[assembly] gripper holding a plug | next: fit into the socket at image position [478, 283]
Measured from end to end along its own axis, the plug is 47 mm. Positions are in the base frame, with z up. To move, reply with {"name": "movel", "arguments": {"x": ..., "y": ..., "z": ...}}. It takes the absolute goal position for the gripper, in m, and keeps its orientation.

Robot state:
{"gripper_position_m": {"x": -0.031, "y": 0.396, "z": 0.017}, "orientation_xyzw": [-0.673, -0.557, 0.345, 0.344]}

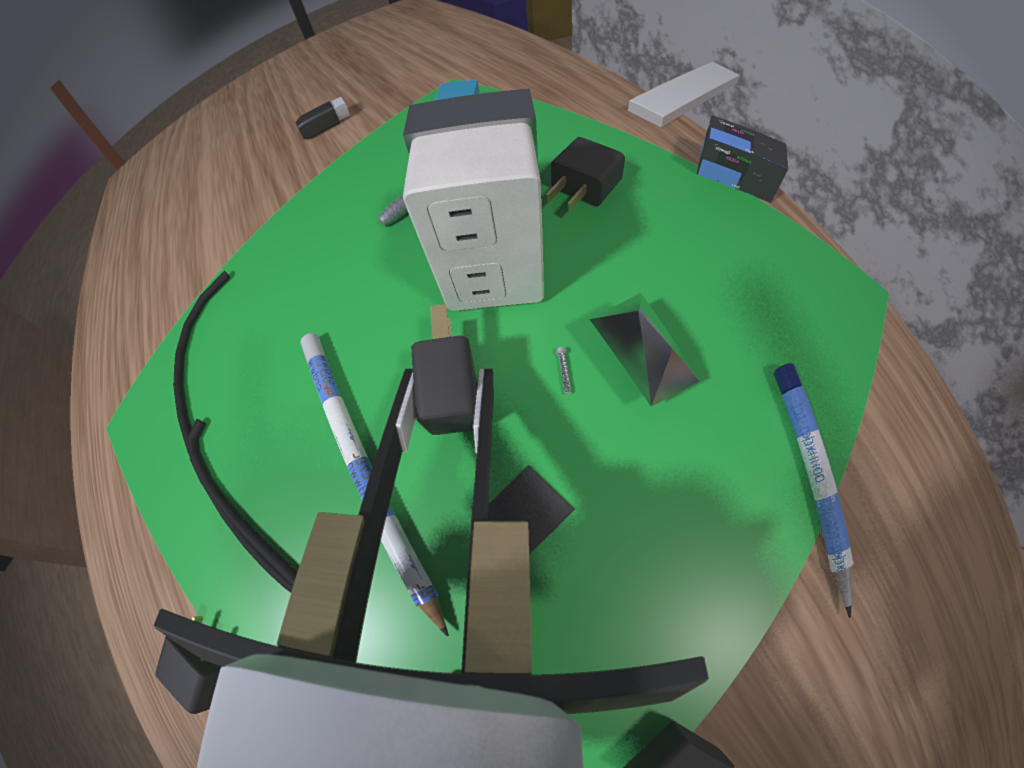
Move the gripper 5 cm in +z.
{"name": "movel", "arguments": {"x": -0.031, "y": 0.396, "z": 0.067}}
